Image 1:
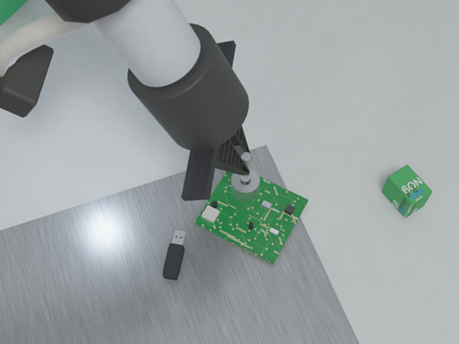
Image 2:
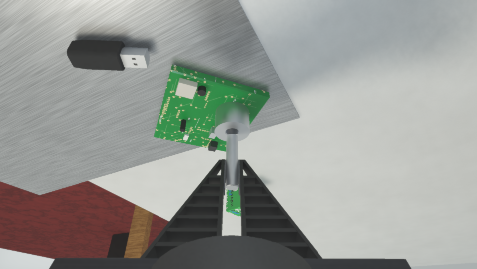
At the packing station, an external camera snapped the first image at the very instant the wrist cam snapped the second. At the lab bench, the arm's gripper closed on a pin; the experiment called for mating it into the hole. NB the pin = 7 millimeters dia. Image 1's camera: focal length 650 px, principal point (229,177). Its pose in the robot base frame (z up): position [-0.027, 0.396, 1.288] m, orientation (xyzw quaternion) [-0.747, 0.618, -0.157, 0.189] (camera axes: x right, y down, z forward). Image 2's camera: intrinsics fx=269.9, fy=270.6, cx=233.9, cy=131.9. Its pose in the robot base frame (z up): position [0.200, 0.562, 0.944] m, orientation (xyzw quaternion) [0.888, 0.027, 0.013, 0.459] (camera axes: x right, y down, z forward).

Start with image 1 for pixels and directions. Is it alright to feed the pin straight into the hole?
Yes. It's lined up and straight, so push it straight in.
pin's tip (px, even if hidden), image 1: (245,178)
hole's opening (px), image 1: (245,180)
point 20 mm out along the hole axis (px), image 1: (246,167)
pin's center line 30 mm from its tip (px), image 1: (246,158)
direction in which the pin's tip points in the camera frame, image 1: [0.00, 0.48, 0.88]
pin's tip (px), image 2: (232,136)
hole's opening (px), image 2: (232,132)
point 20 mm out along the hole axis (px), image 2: (232,161)
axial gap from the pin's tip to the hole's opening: 0.0033 m
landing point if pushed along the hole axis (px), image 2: (232,132)
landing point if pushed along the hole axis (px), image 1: (245,180)
